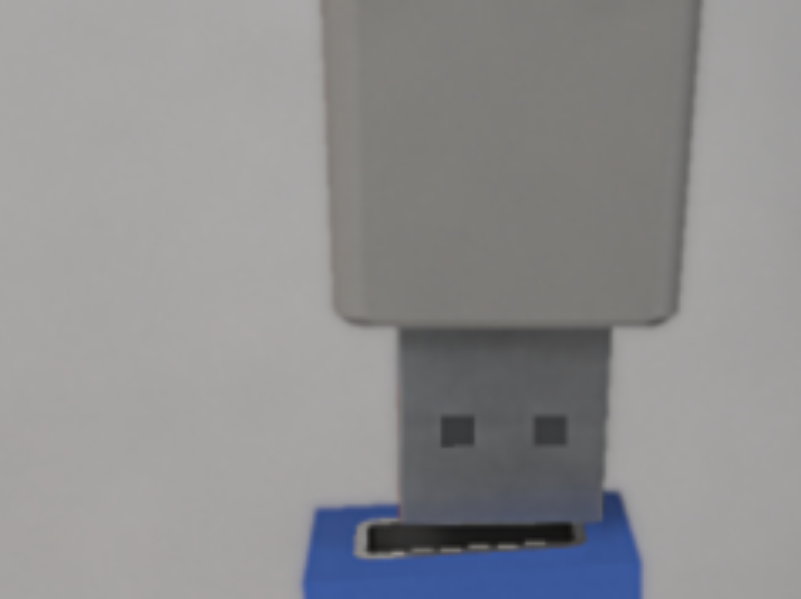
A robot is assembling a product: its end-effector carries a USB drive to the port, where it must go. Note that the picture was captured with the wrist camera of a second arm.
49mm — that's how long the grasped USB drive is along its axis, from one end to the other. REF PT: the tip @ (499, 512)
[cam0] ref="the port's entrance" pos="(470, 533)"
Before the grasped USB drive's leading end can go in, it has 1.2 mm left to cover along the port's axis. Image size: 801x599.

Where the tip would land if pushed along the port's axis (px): (500, 531)
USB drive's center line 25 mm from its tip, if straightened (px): (475, 50)
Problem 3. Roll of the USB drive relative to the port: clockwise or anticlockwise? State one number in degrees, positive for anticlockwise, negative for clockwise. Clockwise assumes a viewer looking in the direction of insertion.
+2
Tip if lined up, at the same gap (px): (468, 514)
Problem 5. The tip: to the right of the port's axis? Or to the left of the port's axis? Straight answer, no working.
Right
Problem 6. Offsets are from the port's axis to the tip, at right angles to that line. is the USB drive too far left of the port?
no
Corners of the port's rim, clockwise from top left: (368, 524), (570, 512), (576, 543), (365, 555)
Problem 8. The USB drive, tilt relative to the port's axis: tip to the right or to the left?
Left
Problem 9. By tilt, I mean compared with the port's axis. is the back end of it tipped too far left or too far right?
right
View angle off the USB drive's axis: 69°
